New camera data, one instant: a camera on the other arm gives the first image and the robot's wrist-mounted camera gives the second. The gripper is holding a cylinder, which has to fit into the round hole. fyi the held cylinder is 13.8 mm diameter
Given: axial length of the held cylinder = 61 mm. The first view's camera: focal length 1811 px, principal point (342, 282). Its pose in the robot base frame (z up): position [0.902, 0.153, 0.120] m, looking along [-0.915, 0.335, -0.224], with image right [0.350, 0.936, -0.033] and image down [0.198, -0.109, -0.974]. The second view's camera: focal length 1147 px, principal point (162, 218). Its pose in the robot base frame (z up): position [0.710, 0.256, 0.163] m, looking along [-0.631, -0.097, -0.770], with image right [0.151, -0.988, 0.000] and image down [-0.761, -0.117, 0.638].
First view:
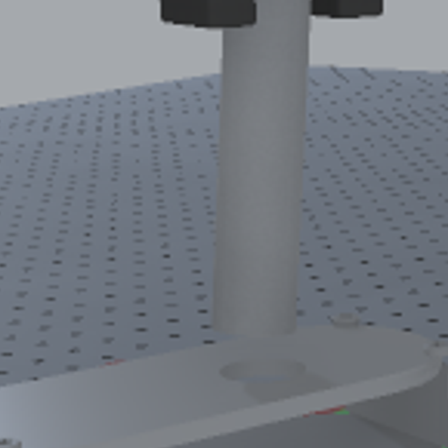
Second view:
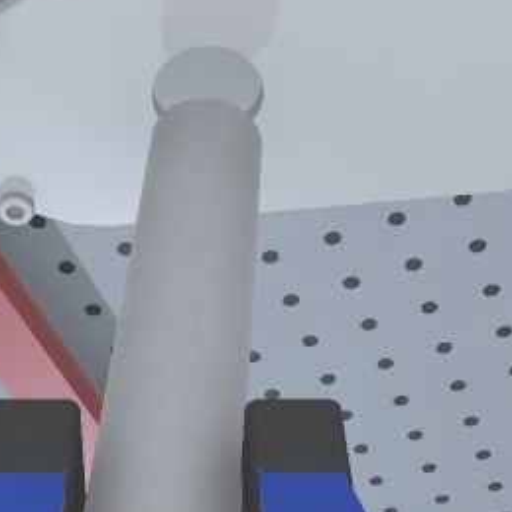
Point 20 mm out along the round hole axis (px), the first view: (257, 250)
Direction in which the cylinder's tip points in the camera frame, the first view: [-0.05, 0.98, 0.17]
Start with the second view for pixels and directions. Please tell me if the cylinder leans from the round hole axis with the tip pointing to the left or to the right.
Right
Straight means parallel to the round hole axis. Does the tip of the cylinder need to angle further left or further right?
Further left
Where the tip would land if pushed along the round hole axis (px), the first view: (255, 365)
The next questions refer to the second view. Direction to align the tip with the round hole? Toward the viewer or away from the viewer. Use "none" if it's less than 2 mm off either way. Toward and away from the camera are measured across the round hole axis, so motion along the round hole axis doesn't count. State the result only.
Toward
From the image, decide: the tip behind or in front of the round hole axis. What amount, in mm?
3.2 mm behind
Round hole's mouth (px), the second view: (207, 94)
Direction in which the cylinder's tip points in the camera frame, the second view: [0.10, -0.64, 0.76]
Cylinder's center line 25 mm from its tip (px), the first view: (260, 177)
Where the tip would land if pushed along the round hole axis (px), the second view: (204, 115)
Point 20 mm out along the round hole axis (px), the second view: (213, 192)
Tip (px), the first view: (253, 328)
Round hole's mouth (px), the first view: (262, 370)
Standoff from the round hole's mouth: 6.3 mm
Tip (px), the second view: (206, 144)
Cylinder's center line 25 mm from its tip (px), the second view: (190, 281)
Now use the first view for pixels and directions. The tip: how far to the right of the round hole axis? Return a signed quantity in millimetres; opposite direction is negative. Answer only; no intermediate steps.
-1.2
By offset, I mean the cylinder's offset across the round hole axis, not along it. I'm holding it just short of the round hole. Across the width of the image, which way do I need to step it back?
To the right.
